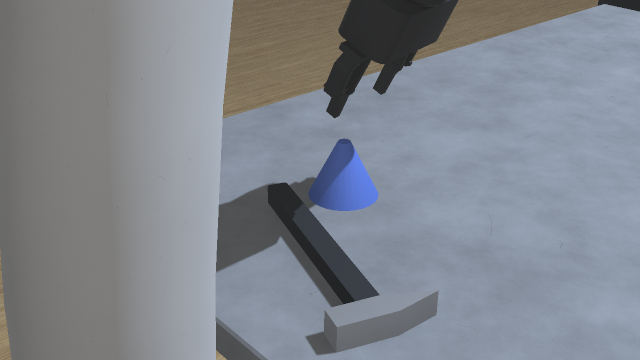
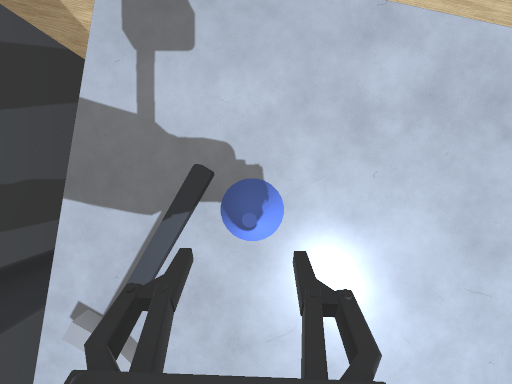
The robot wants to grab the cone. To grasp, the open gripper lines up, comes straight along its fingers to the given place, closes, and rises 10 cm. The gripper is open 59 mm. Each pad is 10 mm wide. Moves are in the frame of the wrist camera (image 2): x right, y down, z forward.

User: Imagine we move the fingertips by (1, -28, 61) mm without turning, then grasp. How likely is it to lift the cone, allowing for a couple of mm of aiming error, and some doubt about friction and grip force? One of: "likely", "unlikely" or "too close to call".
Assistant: too close to call

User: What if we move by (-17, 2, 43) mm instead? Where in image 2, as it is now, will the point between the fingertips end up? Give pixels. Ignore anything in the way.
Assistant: (224, 243)

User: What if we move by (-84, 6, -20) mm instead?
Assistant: (72, 279)

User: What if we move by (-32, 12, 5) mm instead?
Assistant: (191, 273)

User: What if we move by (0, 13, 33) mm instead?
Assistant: (245, 261)
